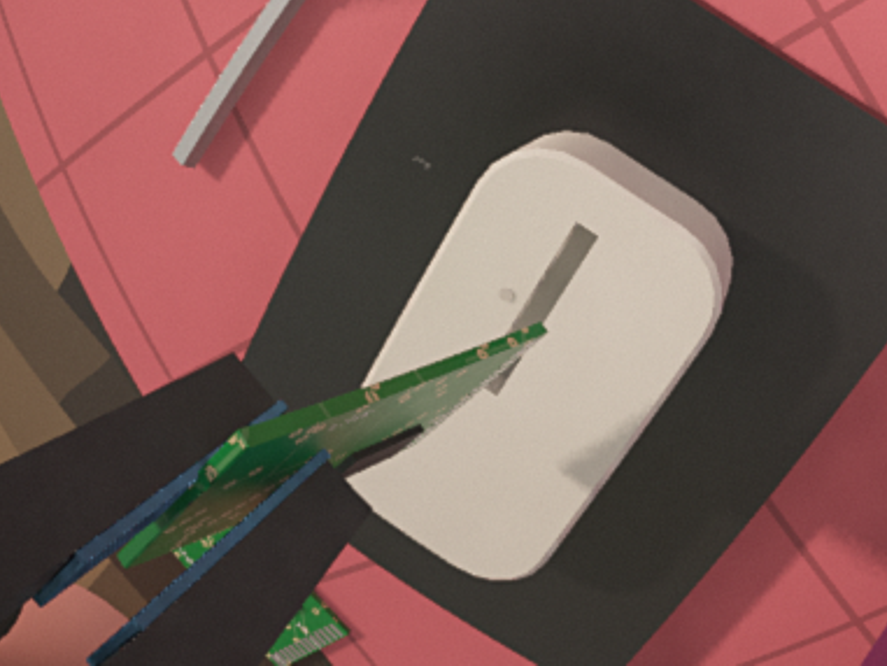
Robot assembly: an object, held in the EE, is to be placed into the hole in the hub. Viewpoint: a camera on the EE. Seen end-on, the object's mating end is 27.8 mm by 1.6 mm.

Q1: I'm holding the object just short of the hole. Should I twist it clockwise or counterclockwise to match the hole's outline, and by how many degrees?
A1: Counterclockwise, 14 degrees.
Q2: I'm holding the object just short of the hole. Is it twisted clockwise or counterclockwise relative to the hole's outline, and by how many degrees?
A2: Clockwise, 14 degrees.
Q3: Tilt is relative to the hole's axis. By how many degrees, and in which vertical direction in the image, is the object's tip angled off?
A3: 7° down
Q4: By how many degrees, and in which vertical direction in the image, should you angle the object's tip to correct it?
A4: 7° up
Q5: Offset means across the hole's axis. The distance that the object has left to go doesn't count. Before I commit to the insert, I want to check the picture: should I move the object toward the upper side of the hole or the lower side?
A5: Move it toward the upper side in the picture.
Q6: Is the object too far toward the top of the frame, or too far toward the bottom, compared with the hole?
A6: Too far toward the bottom
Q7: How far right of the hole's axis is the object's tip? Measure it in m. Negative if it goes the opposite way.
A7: -0.003
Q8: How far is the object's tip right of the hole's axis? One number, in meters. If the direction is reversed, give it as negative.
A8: -0.003
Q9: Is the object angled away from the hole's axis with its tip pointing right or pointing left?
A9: Right
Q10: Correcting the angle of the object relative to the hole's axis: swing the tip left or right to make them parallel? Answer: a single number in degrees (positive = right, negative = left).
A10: -12
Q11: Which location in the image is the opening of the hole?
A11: (534, 313)
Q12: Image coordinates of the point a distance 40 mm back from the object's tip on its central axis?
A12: (241, 483)
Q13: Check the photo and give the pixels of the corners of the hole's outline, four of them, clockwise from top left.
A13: (576, 221), (599, 236), (497, 396), (475, 382)
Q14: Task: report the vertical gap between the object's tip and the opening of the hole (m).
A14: 0.016 m
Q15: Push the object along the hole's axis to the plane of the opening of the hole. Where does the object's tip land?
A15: (513, 342)
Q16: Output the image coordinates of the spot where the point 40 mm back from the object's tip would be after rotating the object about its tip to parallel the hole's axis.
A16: (325, 556)
